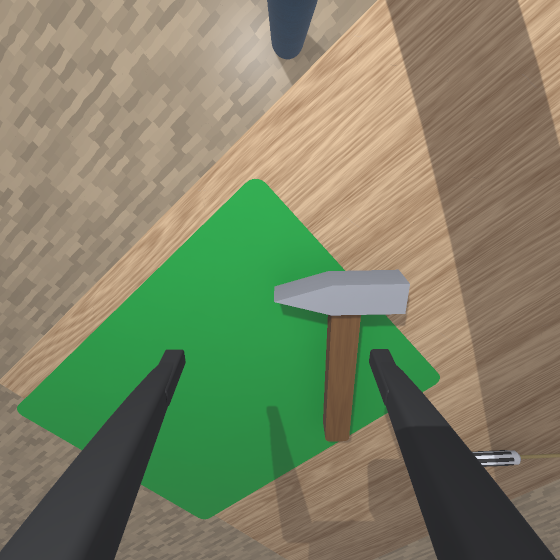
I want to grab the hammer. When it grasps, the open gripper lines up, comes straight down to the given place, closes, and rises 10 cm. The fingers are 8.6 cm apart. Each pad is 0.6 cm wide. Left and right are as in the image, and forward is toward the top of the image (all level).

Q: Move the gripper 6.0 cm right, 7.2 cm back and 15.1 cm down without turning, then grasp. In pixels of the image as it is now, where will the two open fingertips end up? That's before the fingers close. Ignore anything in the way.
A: (295, 316) and (384, 316)

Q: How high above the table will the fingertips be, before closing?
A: 0.2 cm

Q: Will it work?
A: Yes.

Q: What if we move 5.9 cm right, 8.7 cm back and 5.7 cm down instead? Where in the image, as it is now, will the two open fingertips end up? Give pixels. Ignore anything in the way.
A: (300, 401) and (417, 401)

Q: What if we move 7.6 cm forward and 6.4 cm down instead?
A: (197, 168) and (356, 168)

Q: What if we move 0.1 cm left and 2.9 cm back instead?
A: (191, 401) and (361, 401)

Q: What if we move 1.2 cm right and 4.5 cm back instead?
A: (217, 424) and (381, 424)

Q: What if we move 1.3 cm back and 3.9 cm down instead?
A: (204, 331) and (350, 331)

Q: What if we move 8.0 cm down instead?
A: (214, 281) and (341, 281)

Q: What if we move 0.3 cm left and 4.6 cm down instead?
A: (199, 306) and (345, 306)

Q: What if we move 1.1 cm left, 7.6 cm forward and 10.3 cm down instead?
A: (194, 159) and (327, 159)
